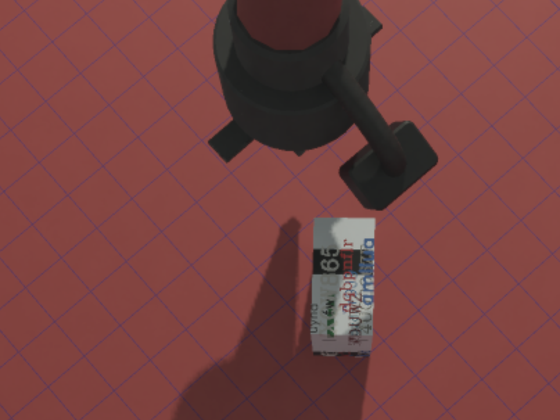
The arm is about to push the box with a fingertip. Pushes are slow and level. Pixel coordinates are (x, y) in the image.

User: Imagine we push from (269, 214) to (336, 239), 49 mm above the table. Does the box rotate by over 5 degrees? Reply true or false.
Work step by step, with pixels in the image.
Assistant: In the image, it goes mostly right.
The center of mass is at (342, 289).
The push's line passes above the center of mass.
Pushing right, above the center of mass, turns it clockwise.
Answer: true
